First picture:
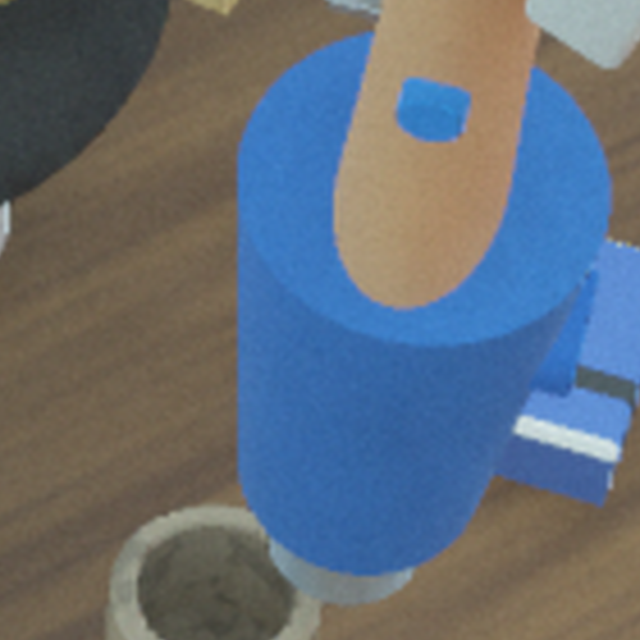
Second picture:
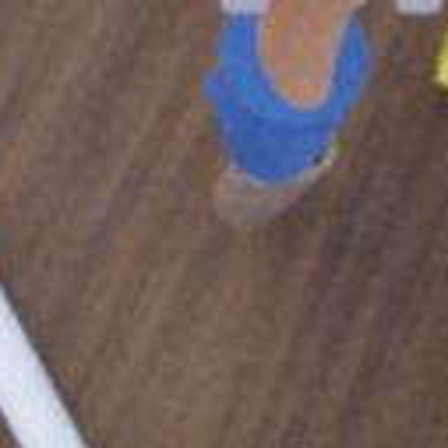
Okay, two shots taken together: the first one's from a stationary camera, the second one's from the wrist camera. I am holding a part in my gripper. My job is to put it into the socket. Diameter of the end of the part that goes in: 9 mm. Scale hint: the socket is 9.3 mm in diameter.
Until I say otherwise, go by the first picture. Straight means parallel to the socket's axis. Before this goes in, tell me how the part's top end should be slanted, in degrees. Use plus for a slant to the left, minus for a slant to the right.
+2°
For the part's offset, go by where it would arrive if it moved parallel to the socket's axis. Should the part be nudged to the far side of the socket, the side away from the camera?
No
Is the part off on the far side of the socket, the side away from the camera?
Yes
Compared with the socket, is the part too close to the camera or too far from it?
Too far
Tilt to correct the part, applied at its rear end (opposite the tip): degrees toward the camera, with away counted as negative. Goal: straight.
-8°
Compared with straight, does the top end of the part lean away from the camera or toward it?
toward
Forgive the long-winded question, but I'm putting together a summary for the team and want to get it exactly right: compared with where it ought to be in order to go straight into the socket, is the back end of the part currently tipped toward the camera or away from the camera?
Toward
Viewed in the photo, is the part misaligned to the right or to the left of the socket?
Right
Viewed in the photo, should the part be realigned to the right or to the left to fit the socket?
Left
